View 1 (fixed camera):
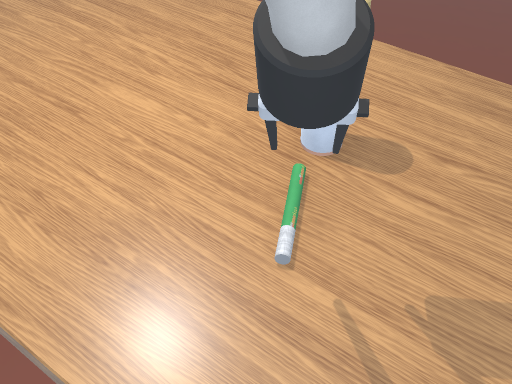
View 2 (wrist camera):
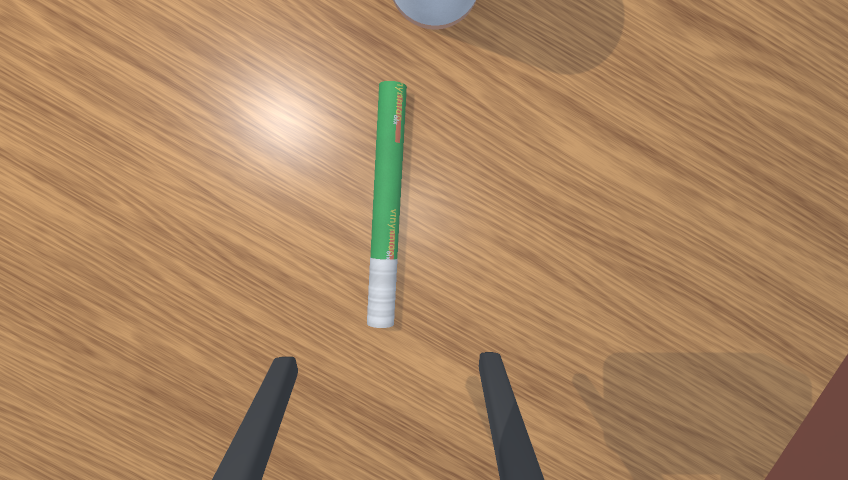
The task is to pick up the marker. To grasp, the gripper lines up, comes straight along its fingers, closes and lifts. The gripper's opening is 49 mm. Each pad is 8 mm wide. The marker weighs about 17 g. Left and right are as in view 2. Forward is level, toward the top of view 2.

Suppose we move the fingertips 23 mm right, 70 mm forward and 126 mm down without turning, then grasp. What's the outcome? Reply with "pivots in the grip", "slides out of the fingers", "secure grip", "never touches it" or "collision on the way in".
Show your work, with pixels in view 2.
Open fingertips: [401, 164] and [484, 162]
Their height above the table: 7 mm
Way in: a finger hits the marker at [394, 173].
Answer: collision on the way in

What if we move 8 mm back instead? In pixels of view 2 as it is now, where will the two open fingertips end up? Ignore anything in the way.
[297, 394] and [478, 389]

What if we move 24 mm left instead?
[208, 365] and [391, 361]

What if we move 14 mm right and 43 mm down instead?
[369, 320] and [497, 317]

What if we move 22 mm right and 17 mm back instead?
[378, 423] and [557, 419]

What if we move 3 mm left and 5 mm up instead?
[277, 372] and [468, 368]

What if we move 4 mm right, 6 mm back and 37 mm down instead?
[340, 340] and [473, 337]

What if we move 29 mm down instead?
[323, 331] and [465, 328]

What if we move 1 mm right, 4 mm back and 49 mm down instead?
[338, 327] and [461, 324]
